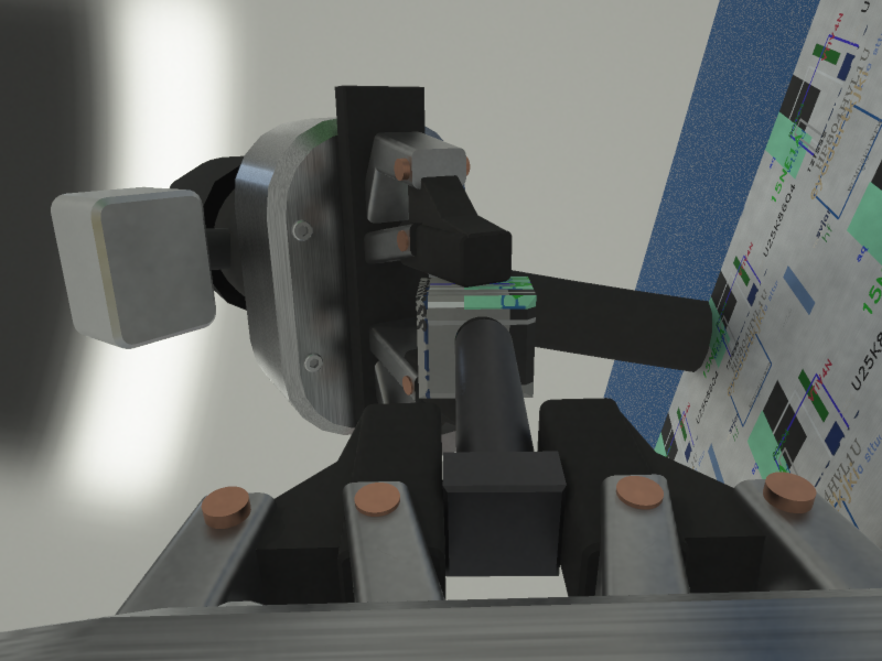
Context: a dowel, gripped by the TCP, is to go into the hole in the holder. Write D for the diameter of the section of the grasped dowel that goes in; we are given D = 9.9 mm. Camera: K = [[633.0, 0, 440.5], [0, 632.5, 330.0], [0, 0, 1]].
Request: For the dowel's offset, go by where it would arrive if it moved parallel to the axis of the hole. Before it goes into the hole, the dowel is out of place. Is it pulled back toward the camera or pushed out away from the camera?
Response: Pulled back
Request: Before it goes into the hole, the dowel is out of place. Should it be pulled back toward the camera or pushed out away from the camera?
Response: Pushed out
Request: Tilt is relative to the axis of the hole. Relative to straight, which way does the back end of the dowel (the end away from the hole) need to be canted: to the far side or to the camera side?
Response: Camera side
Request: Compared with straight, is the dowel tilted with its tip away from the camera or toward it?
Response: It's tilted with its tip toward the camera.
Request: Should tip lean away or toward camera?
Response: away
